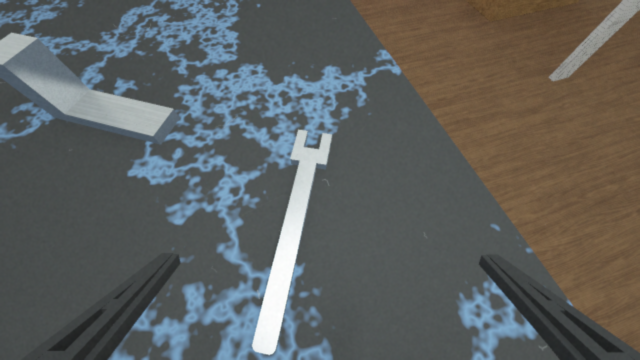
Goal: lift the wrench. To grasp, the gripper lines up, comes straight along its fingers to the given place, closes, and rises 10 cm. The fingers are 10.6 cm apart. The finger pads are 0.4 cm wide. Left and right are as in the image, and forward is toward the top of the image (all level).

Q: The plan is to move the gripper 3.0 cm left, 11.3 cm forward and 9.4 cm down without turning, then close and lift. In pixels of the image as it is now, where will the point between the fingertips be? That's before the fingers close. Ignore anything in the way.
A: (290, 149)

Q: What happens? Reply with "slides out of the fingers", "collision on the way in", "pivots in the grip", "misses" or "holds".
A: holds

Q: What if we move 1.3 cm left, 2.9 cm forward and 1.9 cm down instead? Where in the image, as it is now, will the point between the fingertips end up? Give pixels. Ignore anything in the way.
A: (300, 203)

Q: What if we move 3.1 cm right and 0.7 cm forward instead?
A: (413, 239)

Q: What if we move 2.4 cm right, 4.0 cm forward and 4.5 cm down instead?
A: (367, 204)
